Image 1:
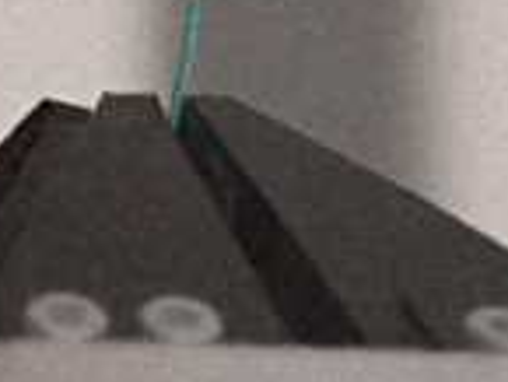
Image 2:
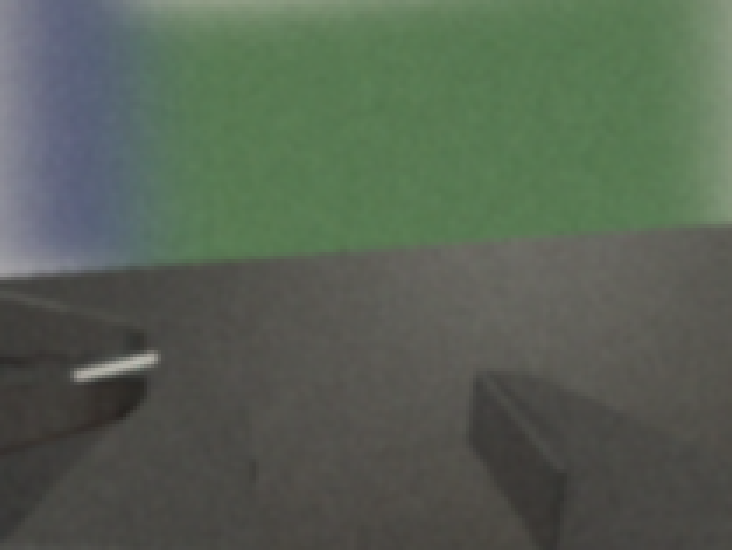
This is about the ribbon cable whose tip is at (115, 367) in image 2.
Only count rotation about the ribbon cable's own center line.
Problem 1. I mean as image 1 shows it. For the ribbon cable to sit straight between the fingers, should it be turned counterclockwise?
yes
